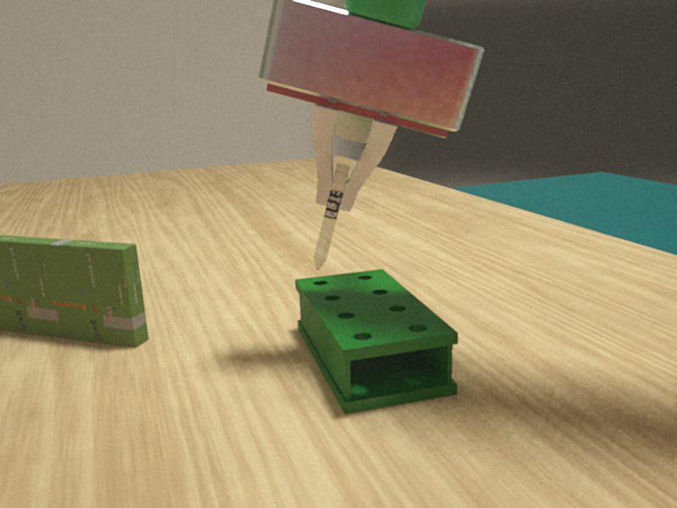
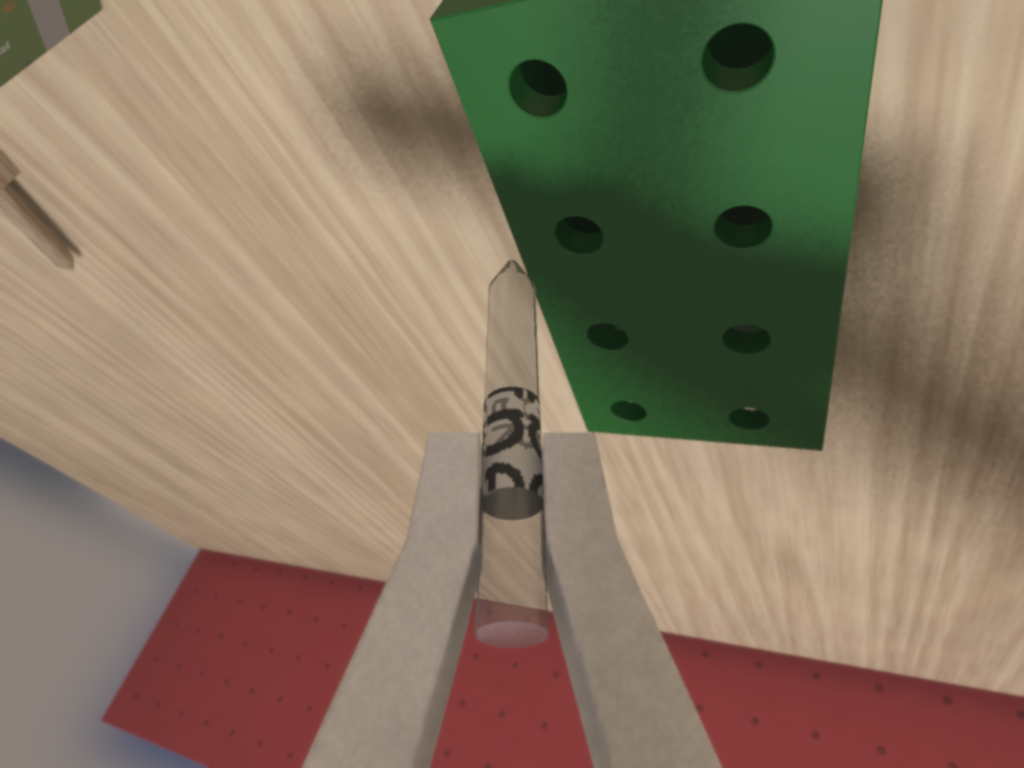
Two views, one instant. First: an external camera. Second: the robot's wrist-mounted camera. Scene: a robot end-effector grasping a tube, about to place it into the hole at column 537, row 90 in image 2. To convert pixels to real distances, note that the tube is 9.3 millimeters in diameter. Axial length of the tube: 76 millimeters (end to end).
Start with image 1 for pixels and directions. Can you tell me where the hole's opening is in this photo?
[320, 282]

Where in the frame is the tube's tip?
[317, 269]

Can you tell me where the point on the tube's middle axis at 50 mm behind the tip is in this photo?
[334, 200]

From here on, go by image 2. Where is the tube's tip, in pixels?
[511, 264]

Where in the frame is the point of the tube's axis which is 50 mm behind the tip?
[511, 464]

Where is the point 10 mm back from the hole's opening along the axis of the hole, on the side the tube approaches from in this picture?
[523, 120]

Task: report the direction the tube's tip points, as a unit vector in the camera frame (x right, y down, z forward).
[0.00, -0.75, 0.67]

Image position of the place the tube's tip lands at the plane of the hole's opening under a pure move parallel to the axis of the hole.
[535, 204]

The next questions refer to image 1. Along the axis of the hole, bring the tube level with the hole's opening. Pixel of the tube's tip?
[318, 294]

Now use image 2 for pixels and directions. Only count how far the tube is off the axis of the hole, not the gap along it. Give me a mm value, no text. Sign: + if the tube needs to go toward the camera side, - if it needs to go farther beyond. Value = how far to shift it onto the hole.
25.5

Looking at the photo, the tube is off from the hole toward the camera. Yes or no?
No

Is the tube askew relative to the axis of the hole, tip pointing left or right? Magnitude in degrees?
Left, 12.7°

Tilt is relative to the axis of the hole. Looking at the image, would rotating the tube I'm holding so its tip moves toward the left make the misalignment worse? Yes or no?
Yes

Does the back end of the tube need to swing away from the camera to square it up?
Yes

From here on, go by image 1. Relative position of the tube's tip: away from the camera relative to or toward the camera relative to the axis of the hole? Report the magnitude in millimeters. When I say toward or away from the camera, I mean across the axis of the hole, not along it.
Toward, 27.0 mm

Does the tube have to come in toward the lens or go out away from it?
out

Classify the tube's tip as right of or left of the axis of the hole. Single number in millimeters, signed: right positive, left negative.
-1.9

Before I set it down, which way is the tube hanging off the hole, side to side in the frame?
Left
